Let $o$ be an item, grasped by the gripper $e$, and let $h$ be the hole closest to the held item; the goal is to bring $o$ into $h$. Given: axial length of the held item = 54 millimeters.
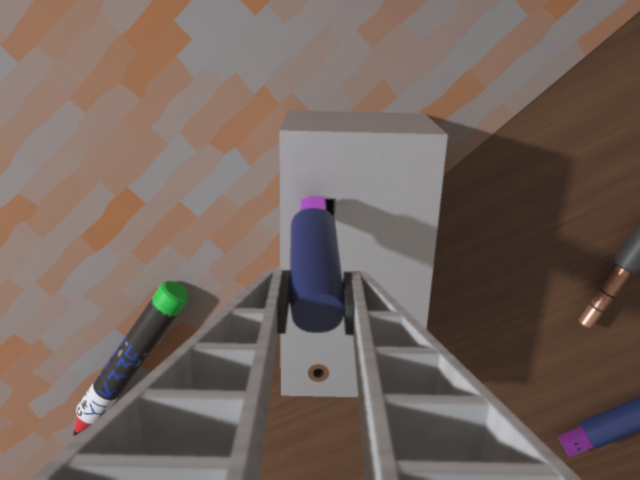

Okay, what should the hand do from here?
Swing the item's rear end 3° left and 8° toward the camera, pivoting on its tip. Shift the item 0.0033 m right and 0.0034 m away from the camera. Then slide it straight in.
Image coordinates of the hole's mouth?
[322, 211]
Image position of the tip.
[312, 207]
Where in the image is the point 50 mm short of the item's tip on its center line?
[317, 303]
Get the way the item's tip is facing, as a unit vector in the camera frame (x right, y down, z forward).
[-0.04, -0.50, 0.86]
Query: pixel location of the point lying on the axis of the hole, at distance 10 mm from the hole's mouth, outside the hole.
[322, 221]
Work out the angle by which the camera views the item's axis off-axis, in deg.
27°
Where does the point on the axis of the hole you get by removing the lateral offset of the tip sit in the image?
[322, 217]
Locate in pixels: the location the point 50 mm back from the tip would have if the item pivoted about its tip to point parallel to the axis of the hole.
[308, 276]
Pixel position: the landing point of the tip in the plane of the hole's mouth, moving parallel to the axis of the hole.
[312, 200]
